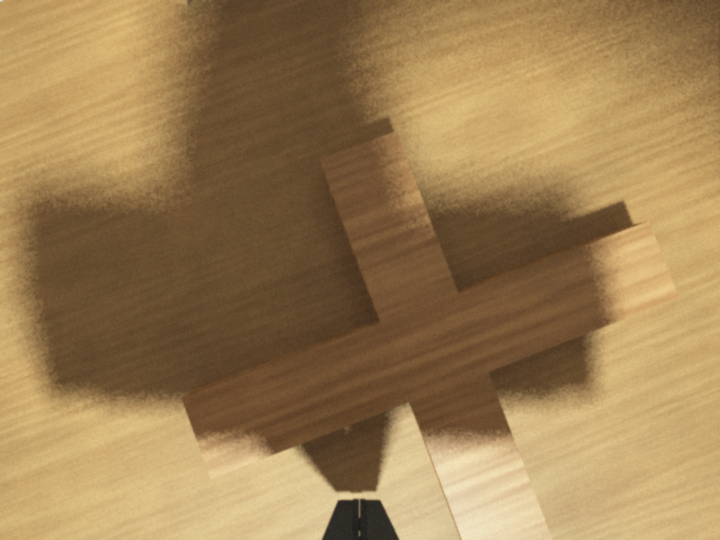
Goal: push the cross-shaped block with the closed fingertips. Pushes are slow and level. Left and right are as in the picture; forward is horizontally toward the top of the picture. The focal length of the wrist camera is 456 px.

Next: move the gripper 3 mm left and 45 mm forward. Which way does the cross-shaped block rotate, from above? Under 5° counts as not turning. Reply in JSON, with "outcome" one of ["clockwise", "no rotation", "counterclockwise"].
{"outcome": "clockwise"}

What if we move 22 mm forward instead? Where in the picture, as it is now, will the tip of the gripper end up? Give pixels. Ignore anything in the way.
[359, 427]
